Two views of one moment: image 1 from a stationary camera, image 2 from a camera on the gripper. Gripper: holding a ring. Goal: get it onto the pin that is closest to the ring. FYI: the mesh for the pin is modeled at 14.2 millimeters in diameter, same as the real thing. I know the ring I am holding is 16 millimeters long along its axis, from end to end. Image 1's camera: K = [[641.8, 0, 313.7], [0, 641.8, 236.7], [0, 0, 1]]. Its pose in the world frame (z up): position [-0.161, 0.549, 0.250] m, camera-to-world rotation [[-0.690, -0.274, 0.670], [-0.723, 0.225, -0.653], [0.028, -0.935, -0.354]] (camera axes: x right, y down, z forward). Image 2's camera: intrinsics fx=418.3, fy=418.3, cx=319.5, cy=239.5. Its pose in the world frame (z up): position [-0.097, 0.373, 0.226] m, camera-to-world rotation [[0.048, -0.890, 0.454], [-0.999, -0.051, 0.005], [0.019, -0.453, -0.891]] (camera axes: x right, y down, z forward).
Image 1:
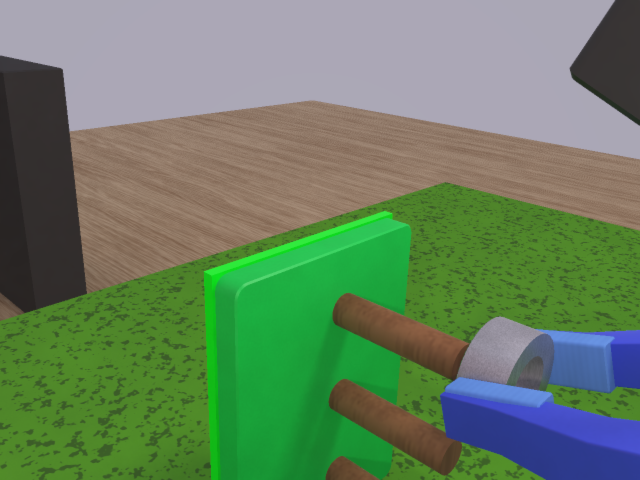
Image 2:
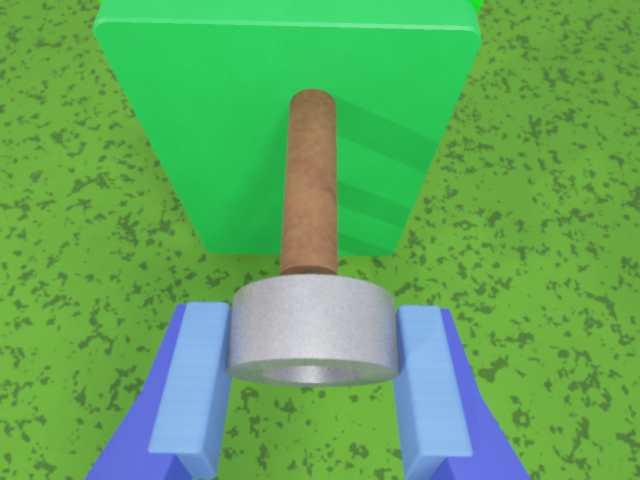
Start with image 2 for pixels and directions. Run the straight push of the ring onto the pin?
Yes. It's lined up and straight, so guide it straight on.
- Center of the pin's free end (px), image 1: (463, 363)
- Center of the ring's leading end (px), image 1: (483, 367)
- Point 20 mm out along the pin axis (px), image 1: (516, 387)
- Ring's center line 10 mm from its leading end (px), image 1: (510, 379)
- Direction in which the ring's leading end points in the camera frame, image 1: [-0.72, -0.27, 0.64]
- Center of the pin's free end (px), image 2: (308, 277)
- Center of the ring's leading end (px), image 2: (313, 303)
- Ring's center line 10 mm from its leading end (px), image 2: (313, 346)
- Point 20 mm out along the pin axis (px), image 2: (306, 361)
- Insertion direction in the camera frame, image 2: [0.01, -0.89, 0.45]
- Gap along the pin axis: 7 mm
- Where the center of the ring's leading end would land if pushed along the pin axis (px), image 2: (314, 275)
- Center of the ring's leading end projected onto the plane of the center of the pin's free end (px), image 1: (465, 359)
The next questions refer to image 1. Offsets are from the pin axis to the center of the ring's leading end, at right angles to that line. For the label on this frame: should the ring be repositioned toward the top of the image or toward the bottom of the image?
Bottom
